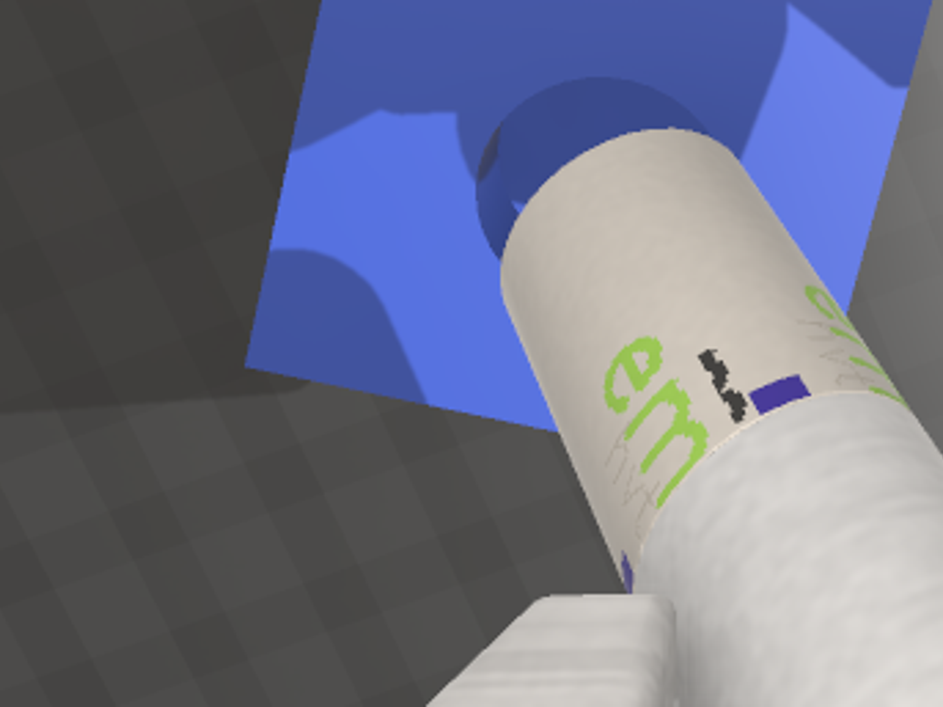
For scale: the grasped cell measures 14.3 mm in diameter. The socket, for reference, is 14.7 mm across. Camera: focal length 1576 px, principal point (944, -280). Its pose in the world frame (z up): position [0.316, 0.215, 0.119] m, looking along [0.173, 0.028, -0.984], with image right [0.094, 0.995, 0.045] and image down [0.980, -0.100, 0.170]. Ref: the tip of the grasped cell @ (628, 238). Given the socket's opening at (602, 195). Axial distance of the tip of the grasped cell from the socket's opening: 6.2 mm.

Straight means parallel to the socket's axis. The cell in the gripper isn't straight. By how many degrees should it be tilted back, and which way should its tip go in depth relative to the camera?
2°, tip away from the camera
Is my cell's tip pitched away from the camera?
No.
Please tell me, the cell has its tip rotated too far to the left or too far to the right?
Too far to the left.
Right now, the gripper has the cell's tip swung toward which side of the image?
Left
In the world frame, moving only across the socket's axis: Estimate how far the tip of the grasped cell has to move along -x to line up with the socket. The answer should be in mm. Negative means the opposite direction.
-0.3
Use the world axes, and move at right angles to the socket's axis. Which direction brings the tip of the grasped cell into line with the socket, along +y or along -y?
-y
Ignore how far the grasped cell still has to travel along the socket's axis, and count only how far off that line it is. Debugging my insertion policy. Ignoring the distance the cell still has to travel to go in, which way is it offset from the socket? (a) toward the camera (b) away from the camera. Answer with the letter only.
a
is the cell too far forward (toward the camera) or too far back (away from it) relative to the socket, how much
too far forward, 1.3 mm
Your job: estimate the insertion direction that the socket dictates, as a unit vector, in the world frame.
[0.00, 0.00, -1.00]
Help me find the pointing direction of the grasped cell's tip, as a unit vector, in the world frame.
[-0.24, -0.43, -0.87]
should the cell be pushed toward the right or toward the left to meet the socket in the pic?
toward the left
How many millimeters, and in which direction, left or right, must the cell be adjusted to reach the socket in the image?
2.2 mm, left
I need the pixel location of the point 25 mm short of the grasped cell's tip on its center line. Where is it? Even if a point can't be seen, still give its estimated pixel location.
(825, 595)
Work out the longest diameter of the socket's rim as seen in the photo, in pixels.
252 px
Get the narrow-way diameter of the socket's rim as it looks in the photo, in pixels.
232 px
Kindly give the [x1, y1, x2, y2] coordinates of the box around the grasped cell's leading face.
[498, 124, 749, 348]
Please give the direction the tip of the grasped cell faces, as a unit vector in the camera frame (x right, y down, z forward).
[-0.49, -0.34, 0.80]
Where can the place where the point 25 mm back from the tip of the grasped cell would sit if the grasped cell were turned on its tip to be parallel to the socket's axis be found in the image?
(531, 552)
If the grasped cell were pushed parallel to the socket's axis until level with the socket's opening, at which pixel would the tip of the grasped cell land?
(644, 186)
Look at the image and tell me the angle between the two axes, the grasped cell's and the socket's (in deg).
30°
